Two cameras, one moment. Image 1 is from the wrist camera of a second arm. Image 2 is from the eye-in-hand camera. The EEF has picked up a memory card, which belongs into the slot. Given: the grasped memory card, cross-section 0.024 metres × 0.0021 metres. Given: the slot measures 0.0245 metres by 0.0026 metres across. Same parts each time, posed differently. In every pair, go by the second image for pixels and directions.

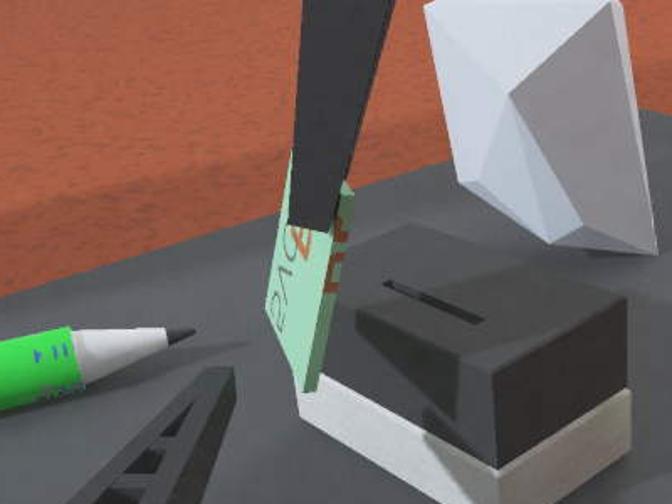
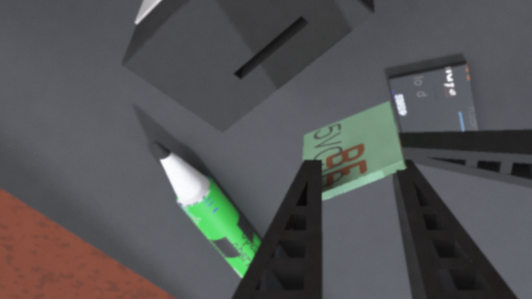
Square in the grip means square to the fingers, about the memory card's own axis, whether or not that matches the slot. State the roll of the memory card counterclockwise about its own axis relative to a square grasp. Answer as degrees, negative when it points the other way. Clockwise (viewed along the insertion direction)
24

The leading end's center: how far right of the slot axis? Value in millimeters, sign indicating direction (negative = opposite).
20

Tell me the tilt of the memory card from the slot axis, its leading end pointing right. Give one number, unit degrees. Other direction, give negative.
0

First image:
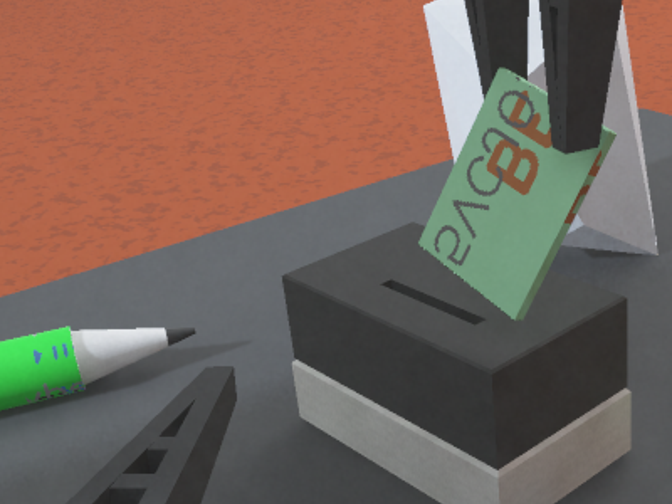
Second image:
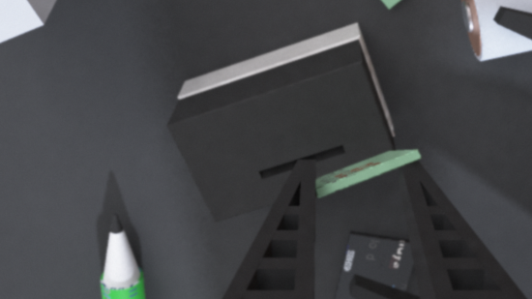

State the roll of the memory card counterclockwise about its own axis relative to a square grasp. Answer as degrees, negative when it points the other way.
20

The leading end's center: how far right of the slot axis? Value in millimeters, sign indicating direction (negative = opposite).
12

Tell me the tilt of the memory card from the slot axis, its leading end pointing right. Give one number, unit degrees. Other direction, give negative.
-6

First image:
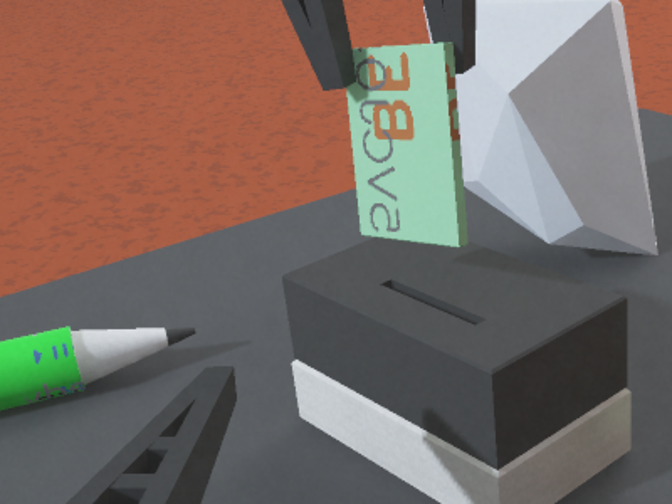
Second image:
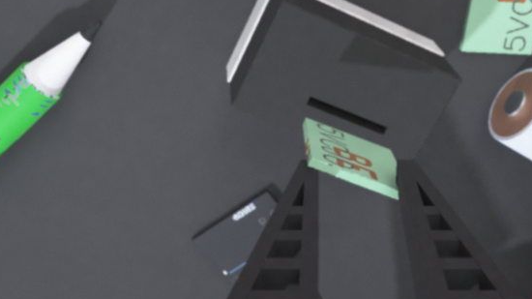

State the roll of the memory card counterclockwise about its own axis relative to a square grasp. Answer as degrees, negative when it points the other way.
-22

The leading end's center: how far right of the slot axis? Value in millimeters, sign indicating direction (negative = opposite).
-2

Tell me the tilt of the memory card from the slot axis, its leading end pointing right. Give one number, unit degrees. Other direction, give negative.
1

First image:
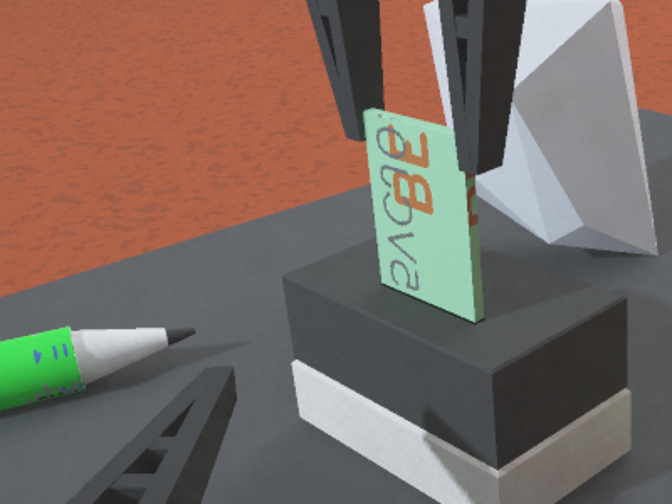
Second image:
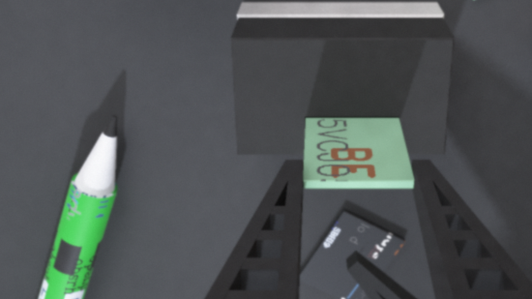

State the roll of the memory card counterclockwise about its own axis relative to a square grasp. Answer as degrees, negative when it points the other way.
0

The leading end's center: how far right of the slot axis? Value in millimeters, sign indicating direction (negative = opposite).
0

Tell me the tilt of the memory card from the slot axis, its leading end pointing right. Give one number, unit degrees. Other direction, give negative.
0

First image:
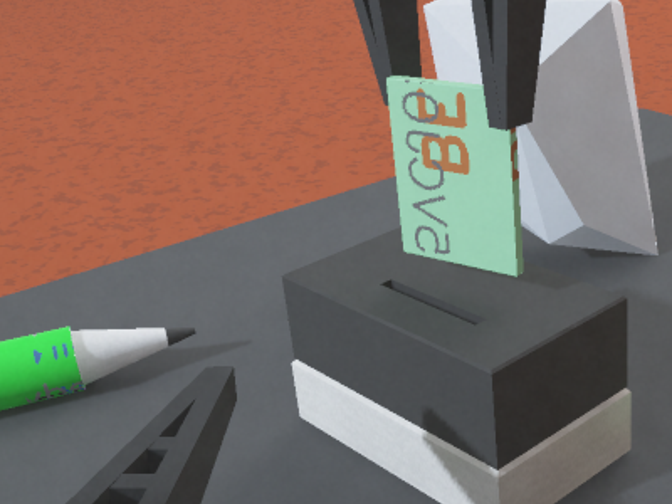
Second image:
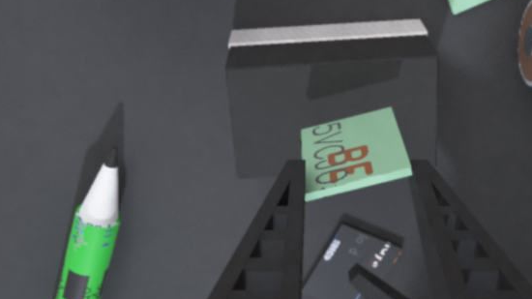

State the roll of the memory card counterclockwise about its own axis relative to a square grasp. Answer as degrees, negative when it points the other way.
15

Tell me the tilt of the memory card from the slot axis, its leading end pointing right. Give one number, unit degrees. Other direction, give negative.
0
